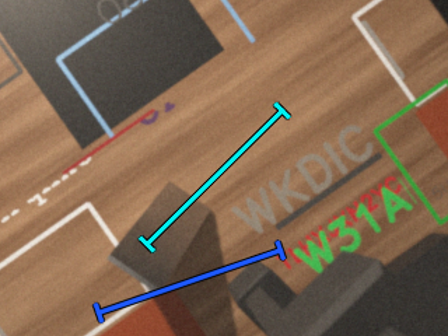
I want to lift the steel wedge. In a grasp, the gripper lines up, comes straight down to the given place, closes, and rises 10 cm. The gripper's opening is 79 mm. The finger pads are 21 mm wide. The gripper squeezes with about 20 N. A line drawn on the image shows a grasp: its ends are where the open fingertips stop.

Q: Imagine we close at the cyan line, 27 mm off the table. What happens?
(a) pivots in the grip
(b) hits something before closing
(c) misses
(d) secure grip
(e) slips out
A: b
